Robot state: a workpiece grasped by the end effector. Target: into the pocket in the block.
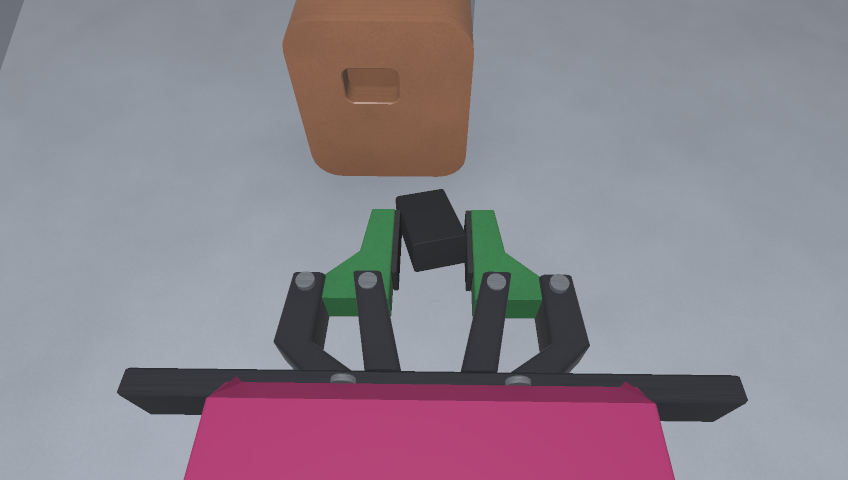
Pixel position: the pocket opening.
[371, 86]

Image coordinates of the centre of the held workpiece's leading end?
[420, 205]

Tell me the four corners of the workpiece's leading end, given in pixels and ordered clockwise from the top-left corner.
[395, 196], [444, 188], [444, 214], [397, 223]

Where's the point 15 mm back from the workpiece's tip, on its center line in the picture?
[433, 236]

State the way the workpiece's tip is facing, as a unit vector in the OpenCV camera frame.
[-0.24, -0.61, 0.75]

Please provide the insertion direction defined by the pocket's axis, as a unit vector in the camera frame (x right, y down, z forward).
[0.01, -0.82, 0.58]

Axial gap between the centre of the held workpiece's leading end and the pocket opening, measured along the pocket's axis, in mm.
47.5 mm

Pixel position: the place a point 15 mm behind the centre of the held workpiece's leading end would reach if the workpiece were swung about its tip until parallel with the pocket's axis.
[419, 247]

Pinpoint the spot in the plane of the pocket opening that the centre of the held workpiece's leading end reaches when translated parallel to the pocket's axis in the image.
[424, 102]

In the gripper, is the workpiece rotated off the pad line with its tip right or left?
Left

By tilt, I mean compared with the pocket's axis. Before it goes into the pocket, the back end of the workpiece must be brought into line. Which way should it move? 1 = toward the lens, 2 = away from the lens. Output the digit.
2

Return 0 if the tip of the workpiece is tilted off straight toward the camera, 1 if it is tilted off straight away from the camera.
1

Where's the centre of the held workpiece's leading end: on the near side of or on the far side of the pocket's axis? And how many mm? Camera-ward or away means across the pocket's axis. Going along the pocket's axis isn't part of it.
4.1 mm to the far side

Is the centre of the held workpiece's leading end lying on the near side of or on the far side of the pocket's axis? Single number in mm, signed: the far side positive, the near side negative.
4.1

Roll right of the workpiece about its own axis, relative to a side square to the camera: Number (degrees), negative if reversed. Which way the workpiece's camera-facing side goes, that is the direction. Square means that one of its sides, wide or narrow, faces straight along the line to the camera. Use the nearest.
16

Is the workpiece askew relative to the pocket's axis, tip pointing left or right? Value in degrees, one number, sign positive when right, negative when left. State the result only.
-13

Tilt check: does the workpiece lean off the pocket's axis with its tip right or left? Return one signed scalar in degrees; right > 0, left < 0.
-13
